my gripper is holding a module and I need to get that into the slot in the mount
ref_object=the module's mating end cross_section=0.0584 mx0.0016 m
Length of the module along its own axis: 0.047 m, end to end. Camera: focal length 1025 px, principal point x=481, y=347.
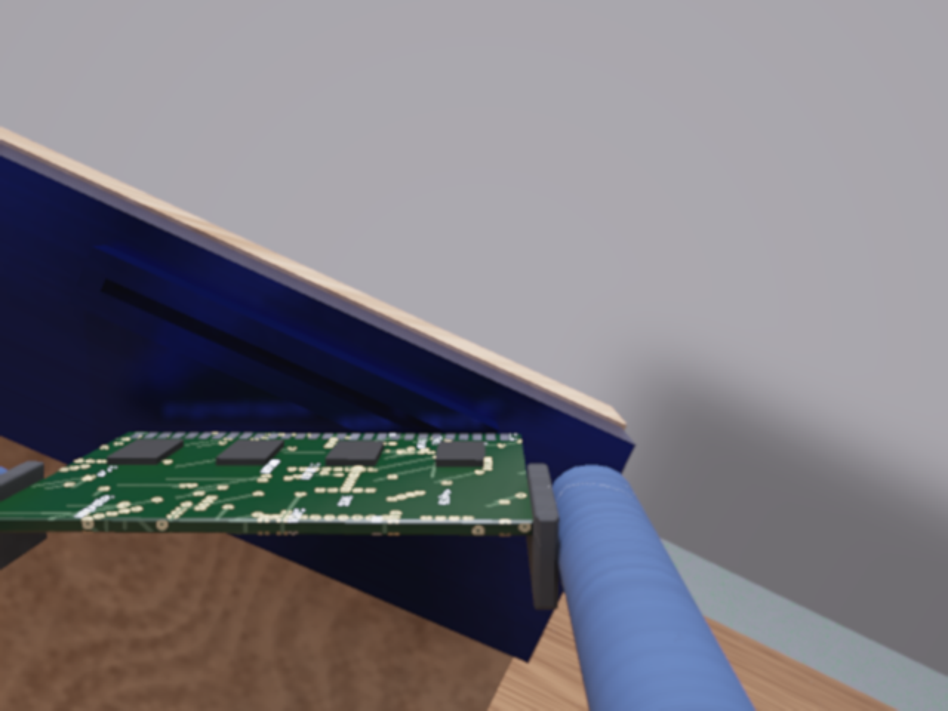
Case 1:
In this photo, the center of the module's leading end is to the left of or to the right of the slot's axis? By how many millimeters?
right, 5.7 mm
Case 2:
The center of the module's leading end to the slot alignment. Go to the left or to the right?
left
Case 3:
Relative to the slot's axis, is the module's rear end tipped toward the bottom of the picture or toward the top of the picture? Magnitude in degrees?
up, 1 degree
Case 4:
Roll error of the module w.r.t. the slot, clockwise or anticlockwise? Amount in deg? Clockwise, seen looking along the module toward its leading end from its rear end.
anticlockwise, 25 degrees
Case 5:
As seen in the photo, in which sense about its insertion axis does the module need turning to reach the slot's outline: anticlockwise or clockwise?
clockwise
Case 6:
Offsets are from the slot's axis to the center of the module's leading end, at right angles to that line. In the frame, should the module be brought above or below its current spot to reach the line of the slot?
Above
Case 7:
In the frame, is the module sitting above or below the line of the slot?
Below
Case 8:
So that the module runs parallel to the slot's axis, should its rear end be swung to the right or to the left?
right
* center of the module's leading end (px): x=324, y=438
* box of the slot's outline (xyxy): [102, 279, 466, 453]
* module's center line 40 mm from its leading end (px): x=265, y=509
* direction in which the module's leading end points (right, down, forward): [0.01, -0.11, 0.99]
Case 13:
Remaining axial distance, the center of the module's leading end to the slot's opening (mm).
Can't tell exactly when looking along the axis: probably 0 to 13 mm. A look from the side would help.
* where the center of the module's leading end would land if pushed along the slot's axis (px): x=326, y=435
